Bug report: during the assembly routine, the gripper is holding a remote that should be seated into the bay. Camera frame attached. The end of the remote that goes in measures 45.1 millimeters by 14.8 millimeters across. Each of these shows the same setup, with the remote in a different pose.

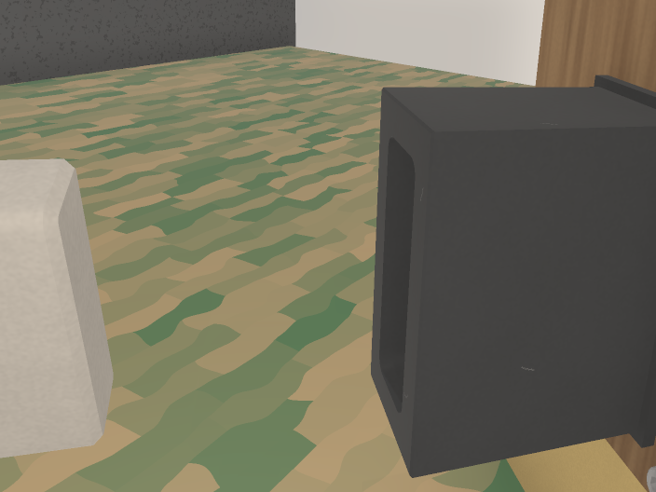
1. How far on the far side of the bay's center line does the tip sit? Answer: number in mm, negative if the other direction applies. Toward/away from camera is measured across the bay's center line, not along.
0
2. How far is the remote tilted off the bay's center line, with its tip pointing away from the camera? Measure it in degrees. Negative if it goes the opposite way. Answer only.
-2
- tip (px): (90, 310)
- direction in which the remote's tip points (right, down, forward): [0.95, -0.03, 0.30]

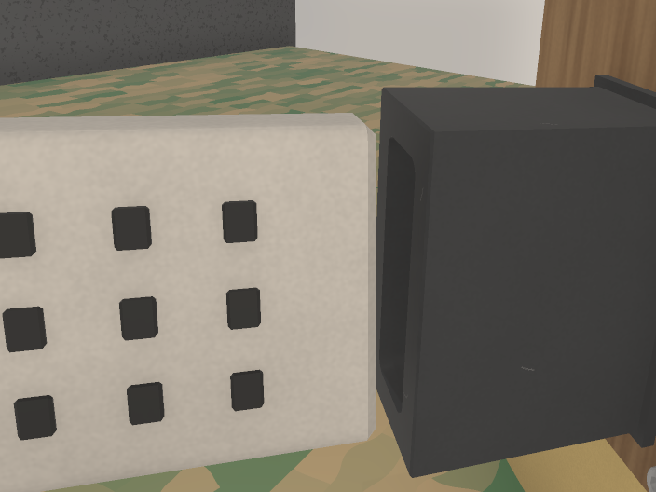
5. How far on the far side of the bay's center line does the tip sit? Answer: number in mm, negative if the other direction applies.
-16
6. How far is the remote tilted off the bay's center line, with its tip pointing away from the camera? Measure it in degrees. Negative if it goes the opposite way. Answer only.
-3
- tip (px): (368, 274)
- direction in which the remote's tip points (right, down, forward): [0.96, -0.04, 0.29]

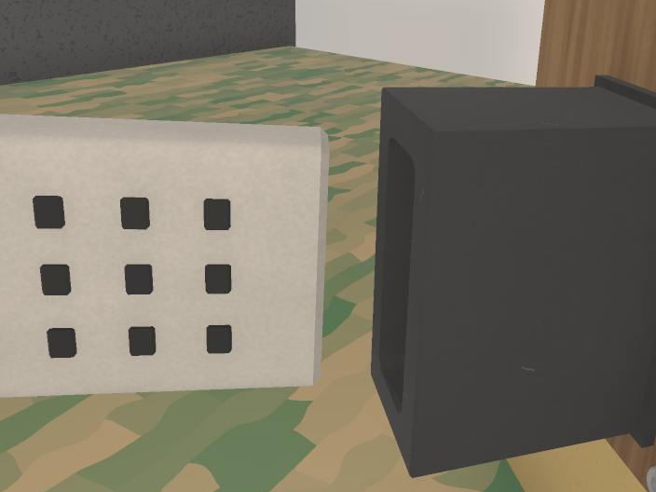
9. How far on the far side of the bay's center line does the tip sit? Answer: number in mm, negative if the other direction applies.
9
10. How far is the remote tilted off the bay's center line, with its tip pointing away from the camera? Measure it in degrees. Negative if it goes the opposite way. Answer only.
-7
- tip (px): (324, 257)
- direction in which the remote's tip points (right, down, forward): [0.98, 0.03, 0.20]

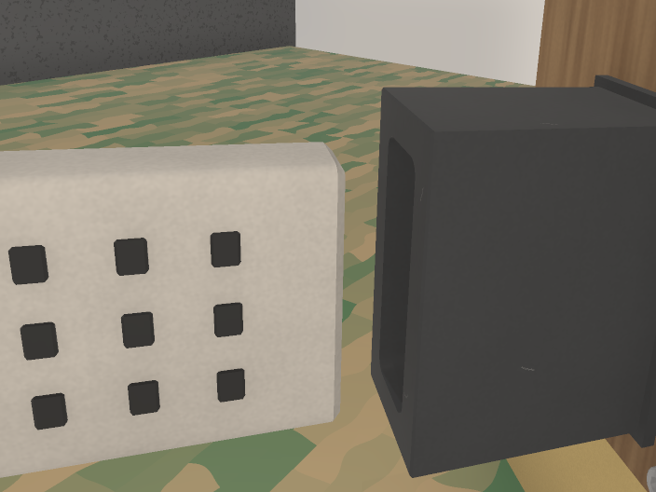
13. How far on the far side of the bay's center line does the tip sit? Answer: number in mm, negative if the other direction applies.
0
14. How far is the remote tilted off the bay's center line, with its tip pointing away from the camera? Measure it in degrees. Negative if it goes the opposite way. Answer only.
0
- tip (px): (335, 282)
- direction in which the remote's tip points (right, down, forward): [0.94, -0.04, 0.33]

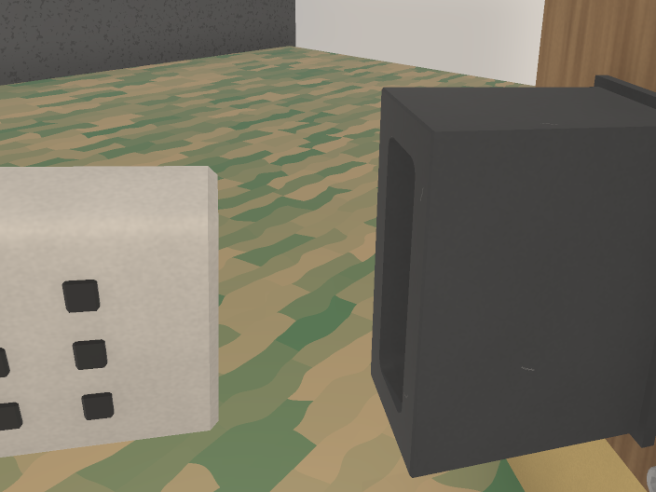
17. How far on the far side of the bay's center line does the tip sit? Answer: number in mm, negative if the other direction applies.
2
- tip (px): (218, 305)
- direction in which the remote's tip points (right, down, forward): [0.94, -0.01, 0.33]

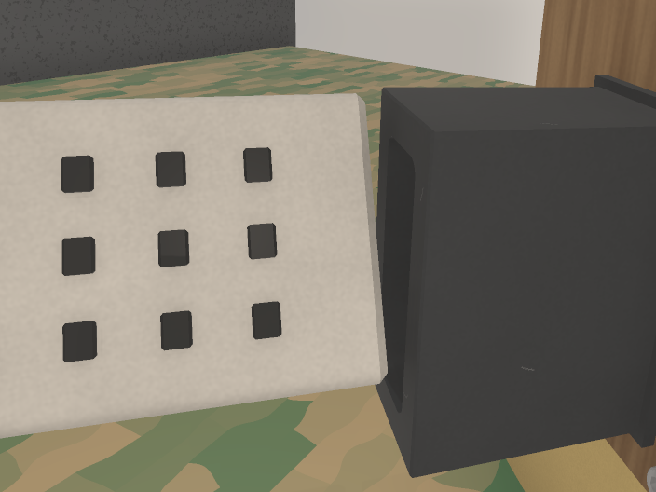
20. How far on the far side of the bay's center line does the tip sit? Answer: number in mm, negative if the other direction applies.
-4
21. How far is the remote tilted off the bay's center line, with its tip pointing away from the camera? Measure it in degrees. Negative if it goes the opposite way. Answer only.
-4
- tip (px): (370, 236)
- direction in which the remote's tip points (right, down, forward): [0.96, -0.05, 0.27]

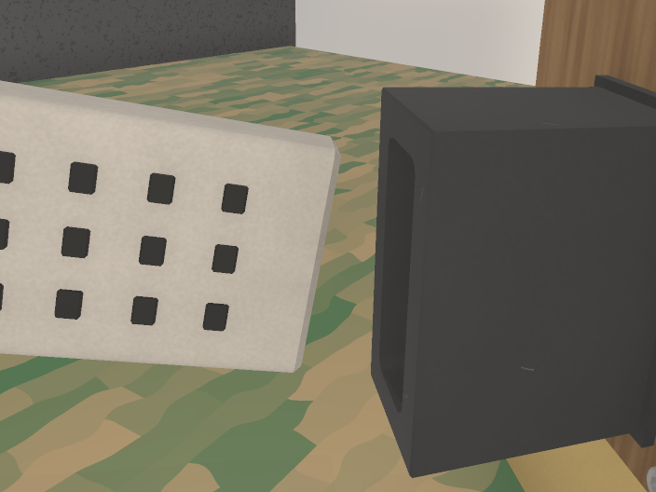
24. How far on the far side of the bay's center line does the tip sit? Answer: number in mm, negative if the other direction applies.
21
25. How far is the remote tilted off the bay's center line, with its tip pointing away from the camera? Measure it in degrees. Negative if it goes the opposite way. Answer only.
-1
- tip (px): (318, 254)
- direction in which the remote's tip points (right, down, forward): [0.95, 0.15, 0.29]

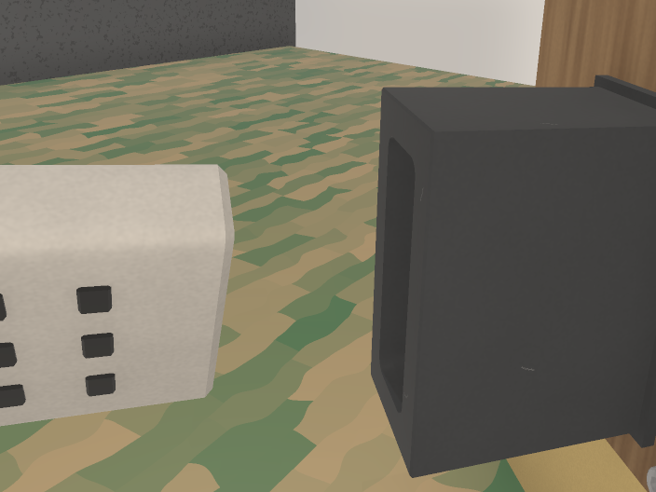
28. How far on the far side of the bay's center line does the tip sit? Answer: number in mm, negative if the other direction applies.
4
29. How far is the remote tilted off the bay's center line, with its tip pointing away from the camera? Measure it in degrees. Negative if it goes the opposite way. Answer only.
6
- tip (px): (218, 290)
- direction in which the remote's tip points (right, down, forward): [0.91, 0.00, 0.42]
